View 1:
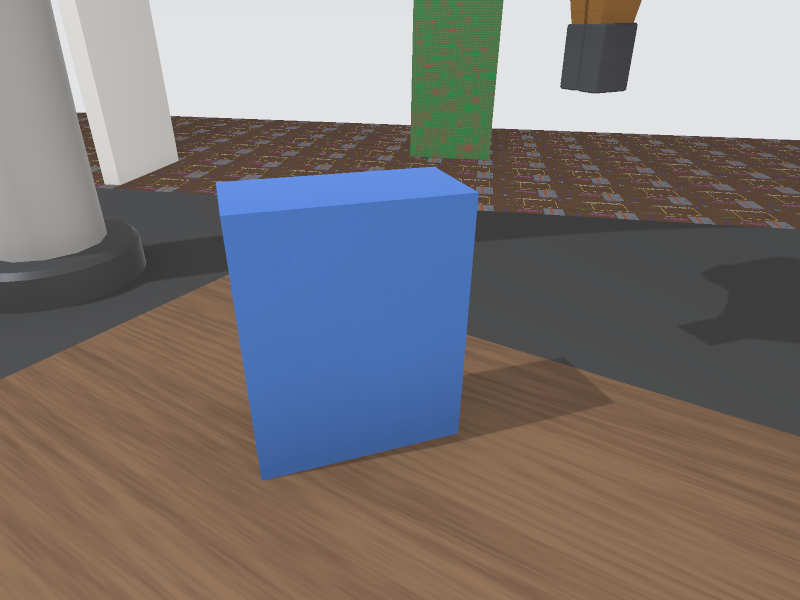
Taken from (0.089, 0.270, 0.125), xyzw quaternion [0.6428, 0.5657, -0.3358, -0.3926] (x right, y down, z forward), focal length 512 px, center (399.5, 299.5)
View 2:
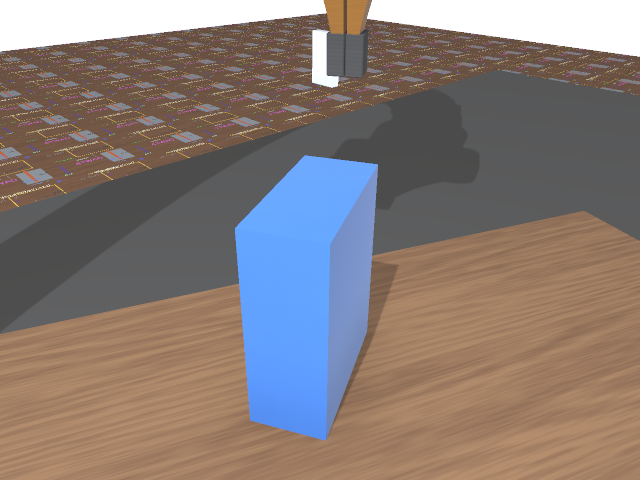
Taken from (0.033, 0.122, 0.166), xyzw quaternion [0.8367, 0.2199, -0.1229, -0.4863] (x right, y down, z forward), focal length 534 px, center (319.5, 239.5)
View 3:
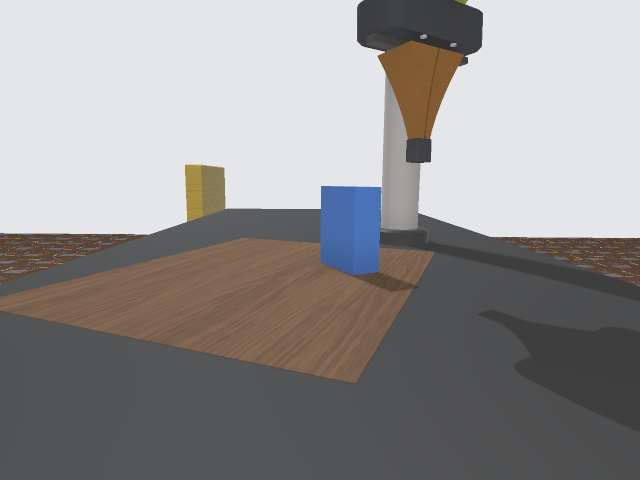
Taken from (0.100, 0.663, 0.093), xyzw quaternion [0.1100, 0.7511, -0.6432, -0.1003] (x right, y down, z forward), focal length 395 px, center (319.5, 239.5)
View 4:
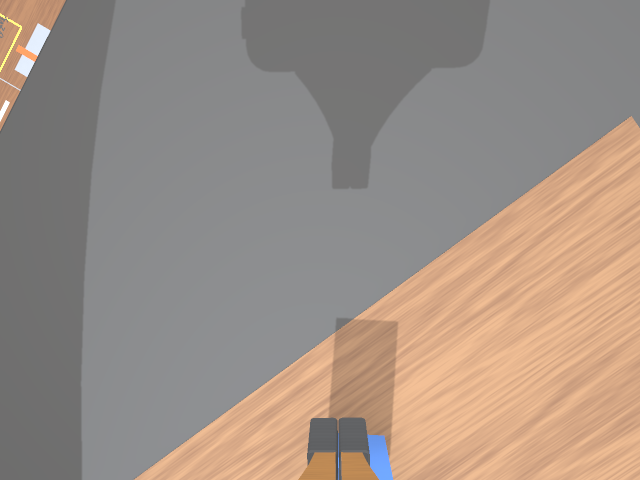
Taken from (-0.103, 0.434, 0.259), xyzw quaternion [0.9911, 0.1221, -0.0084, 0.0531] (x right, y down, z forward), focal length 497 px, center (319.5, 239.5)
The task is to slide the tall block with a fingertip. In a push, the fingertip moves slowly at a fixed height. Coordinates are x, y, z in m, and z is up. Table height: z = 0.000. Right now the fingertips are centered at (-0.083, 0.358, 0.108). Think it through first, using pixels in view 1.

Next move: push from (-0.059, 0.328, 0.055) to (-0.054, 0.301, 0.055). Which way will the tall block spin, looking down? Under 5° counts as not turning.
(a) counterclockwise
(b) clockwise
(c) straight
Center of mass: (349, 320)
Path: (509, 269) to (432, 279)
Looking along the push, its line passes 0.004 m left of the center of mass.
That leaves almost no lever to turn it.
Answer: c
